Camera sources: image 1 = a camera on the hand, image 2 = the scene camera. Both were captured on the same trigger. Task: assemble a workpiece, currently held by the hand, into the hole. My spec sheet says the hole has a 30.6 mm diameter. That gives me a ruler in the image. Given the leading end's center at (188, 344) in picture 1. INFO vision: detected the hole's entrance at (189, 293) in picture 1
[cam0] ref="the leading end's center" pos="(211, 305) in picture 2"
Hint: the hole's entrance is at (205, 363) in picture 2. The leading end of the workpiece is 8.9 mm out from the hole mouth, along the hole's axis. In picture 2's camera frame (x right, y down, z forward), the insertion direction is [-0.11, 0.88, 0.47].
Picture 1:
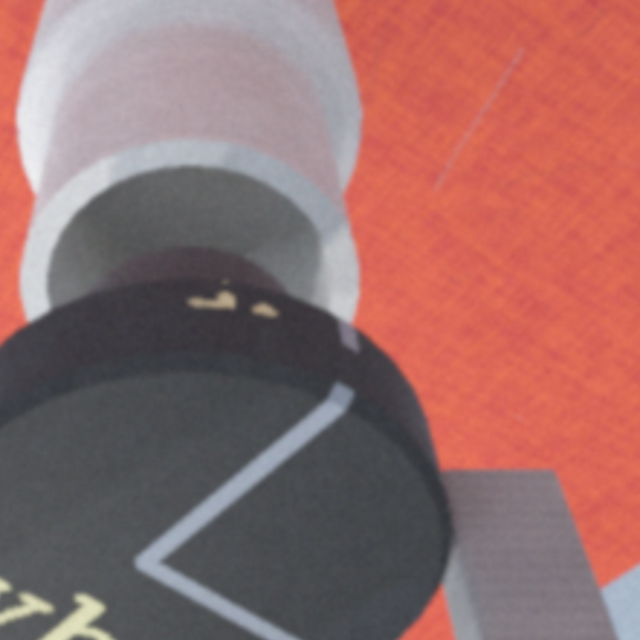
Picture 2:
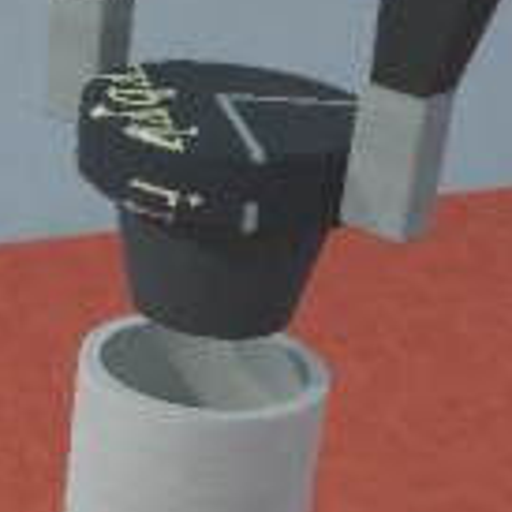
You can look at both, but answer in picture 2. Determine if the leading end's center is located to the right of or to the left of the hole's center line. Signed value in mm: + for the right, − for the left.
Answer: -0.2
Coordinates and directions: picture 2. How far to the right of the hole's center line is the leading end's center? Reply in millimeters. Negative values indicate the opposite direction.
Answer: -0.2
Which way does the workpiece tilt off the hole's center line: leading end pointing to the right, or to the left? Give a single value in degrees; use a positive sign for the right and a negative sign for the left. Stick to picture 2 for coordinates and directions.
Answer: 0
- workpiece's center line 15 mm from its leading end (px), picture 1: (188, 446)
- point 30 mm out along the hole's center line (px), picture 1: (190, 494)
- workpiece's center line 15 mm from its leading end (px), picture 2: (224, 204)
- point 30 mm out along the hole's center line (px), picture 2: (231, 162)
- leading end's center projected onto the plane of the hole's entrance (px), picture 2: (203, 362)
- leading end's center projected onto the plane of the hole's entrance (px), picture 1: (188, 294)
